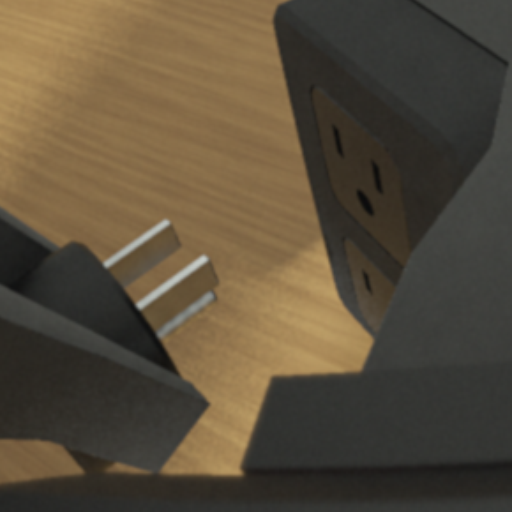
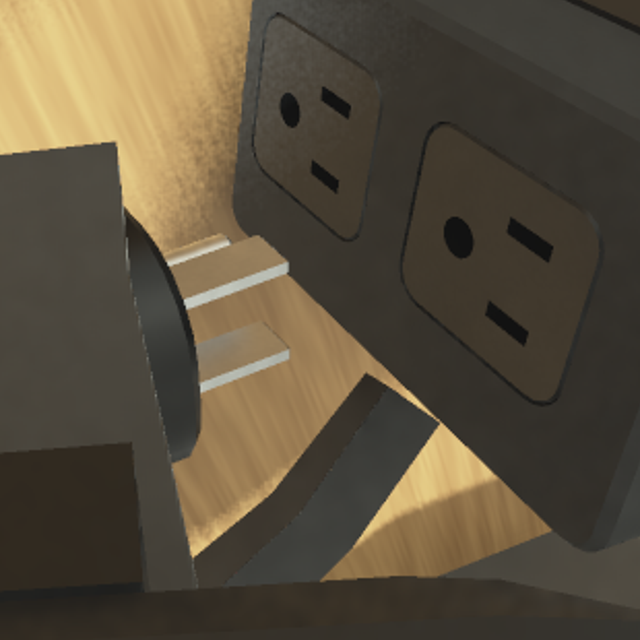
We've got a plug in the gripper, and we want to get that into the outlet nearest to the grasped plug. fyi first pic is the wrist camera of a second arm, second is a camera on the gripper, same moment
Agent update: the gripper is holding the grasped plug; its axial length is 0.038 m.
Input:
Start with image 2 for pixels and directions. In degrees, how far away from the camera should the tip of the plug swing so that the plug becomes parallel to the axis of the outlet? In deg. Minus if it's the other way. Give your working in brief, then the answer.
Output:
Tip at (253,274)
10 mm back along its center line: (179,301)
If it were straight, that would be at (179,292)
The difference has a component of 2.9 px farther from the camera
At about 3.51 px/mm, that's 2.9 / 3.51 = 0.8 mm
Its back end leans asin(0.8 / 10) = 5° that way, so its tip points closer to the camera
Answer: 5
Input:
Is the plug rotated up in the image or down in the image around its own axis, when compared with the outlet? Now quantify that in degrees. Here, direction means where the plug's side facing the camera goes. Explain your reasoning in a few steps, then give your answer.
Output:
Across its tip, its midline runs from (252,225) to (255,320)
Matched to the outlet, that would run from (253,226) to (254,319)
So it's rolled about 2° up in the image
Answer: up, 2°
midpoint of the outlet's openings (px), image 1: (360,179)
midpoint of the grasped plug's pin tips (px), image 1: (201,270)
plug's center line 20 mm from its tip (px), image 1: (111,336)
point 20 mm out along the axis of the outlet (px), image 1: (266,234)
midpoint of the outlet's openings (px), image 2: (489,260)
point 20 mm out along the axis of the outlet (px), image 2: (355,296)
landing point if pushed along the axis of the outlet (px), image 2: (475,218)
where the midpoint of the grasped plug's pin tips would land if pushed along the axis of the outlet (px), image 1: (351,183)
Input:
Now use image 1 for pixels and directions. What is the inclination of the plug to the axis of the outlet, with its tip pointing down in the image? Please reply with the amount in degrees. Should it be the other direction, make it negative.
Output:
-5
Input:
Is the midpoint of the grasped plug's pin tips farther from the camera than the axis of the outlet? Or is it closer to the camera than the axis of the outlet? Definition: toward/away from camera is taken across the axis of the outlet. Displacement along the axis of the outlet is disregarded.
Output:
farther
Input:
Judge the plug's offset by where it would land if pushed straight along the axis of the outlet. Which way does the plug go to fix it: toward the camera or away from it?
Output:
Toward the camera, 5.6 mm.
